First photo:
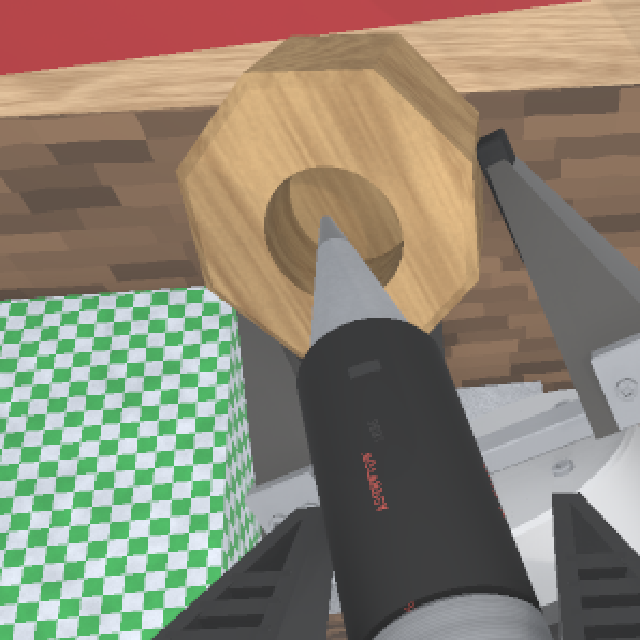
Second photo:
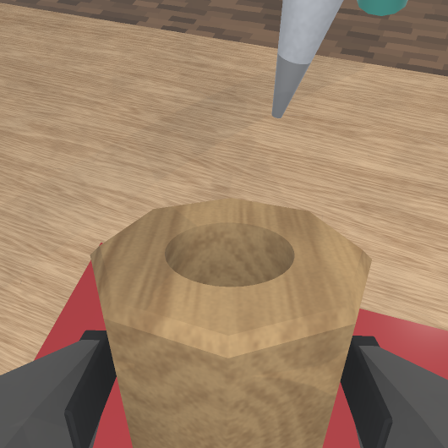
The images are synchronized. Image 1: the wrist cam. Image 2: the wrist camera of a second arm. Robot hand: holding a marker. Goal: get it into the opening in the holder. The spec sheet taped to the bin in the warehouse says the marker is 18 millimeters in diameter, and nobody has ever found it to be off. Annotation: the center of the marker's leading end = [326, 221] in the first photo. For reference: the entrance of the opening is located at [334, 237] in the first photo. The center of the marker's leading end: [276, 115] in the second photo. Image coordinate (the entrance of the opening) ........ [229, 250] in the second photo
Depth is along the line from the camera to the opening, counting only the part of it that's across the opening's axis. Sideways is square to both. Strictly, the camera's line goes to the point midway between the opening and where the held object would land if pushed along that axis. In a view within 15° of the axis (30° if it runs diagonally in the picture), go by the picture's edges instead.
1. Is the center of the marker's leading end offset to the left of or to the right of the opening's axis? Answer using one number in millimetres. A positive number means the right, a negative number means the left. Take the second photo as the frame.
7.2
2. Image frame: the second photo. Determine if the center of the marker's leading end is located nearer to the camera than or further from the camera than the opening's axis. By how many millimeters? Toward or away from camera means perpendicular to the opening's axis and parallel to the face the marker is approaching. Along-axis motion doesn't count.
Further, 8.1 mm
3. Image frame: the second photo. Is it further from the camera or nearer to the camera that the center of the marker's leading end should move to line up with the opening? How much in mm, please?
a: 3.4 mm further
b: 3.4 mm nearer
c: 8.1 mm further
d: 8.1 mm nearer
d
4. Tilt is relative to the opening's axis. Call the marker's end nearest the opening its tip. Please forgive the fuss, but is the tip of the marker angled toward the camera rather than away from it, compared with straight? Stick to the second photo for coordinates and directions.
No
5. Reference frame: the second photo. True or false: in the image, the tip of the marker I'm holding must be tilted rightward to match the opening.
True
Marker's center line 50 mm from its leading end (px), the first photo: [392, 448]
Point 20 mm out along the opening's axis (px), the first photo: [313, 281]
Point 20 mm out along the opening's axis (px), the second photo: [231, 139]
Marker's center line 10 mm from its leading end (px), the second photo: [295, 51]
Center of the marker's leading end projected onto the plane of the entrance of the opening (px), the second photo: [267, 232]
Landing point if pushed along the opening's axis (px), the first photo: [348, 178]
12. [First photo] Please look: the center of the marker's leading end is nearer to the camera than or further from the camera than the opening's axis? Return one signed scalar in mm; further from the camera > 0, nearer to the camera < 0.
-10.6
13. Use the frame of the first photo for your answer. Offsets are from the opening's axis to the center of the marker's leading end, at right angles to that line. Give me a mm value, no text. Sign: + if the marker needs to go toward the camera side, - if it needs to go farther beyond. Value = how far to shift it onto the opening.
-10.6
